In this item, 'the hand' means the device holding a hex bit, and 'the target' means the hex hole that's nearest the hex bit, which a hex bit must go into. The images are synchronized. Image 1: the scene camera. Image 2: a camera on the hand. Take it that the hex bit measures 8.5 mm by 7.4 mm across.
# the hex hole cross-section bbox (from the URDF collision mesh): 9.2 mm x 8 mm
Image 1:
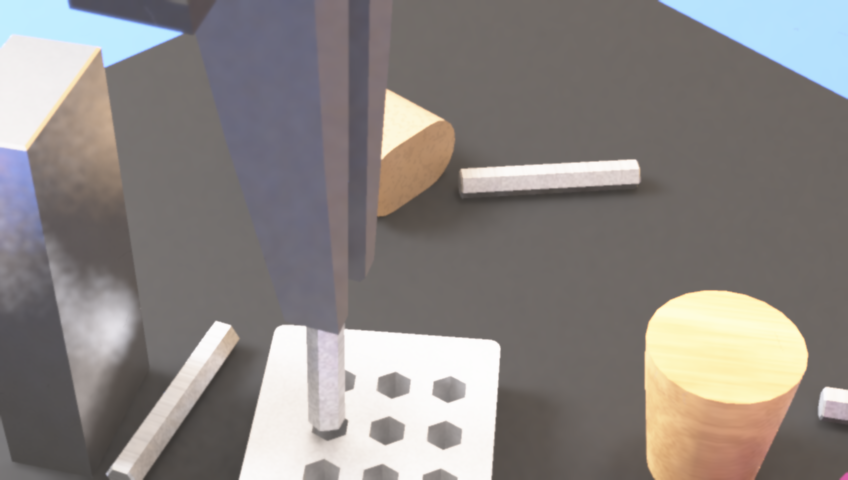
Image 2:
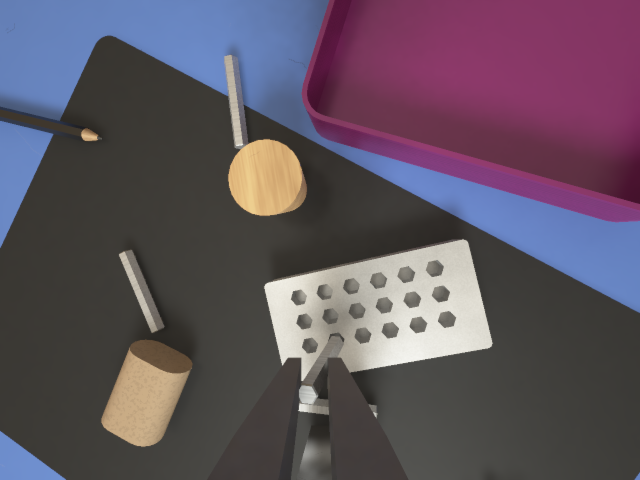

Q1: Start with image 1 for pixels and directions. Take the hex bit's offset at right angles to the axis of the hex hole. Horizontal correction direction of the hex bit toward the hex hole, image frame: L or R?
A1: R
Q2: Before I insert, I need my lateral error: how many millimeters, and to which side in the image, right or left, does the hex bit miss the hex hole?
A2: 1 mm, left
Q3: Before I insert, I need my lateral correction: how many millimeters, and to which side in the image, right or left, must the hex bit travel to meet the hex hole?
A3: 1 mm, right
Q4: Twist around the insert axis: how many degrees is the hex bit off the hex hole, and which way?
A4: 13.2°, clockwise
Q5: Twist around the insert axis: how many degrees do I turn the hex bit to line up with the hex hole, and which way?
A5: 13.2°, counterclockwise
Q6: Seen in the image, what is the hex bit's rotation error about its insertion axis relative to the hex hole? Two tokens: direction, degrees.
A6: clockwise 13.2
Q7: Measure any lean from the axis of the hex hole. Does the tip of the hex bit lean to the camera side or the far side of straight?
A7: It leans to the camera side, by 7.0°.
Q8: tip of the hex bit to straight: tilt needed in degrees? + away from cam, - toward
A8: +7.0°
